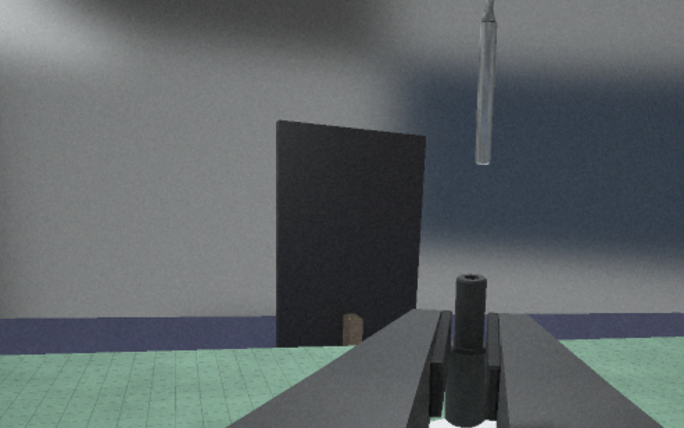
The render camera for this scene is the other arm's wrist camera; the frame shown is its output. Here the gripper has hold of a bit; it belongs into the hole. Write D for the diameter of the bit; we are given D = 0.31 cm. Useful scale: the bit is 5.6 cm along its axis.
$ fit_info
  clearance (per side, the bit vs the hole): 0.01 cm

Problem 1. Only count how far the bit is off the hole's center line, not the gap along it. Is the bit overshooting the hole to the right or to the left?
right
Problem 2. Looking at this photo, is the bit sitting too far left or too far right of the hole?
It's sitting too far right.
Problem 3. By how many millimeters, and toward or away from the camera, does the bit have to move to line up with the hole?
3 mm toward the camera.
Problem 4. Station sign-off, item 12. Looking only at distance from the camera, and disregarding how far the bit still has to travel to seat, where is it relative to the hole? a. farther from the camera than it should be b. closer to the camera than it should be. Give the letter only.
a
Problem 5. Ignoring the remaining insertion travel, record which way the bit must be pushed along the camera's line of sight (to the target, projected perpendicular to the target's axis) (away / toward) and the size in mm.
Toward, 3 mm
